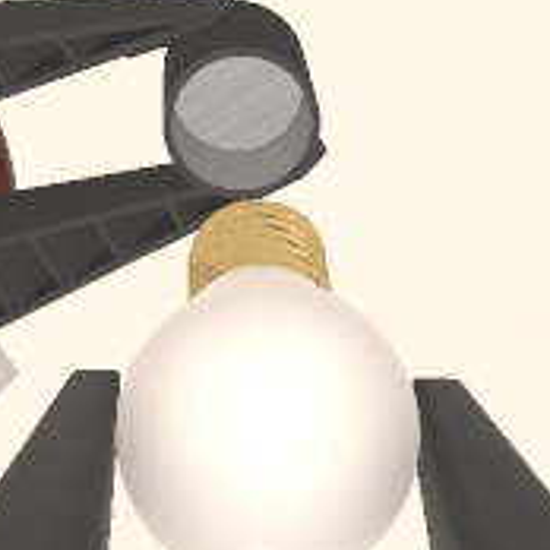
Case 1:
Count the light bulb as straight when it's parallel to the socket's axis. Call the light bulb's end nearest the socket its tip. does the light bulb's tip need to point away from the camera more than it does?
yes
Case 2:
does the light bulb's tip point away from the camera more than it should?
no
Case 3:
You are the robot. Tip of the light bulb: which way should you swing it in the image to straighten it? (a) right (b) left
b
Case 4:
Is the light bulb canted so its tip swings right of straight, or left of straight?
Right
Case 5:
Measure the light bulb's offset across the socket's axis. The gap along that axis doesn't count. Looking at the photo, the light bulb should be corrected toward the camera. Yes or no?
Yes
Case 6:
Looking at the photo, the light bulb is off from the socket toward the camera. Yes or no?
No
